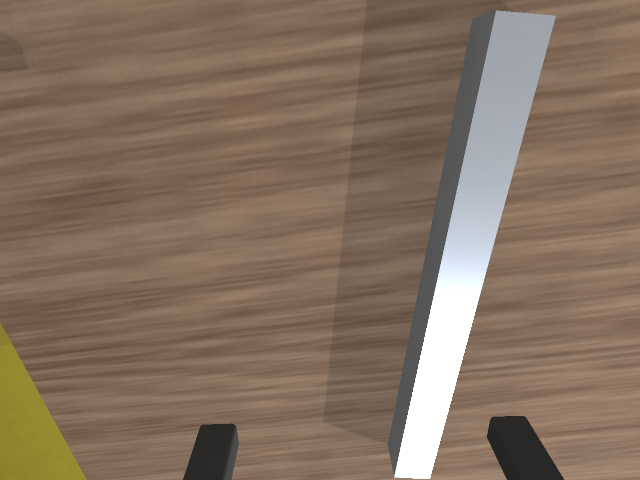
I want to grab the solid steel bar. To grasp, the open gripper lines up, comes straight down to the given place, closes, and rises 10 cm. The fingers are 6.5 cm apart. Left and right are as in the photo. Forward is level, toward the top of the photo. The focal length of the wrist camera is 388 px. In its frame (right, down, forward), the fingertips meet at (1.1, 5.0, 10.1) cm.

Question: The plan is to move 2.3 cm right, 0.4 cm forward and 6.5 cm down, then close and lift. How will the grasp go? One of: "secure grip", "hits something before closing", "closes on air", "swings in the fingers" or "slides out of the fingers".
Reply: secure grip

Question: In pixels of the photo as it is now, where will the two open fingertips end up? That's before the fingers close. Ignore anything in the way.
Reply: (322, 291) and (481, 287)
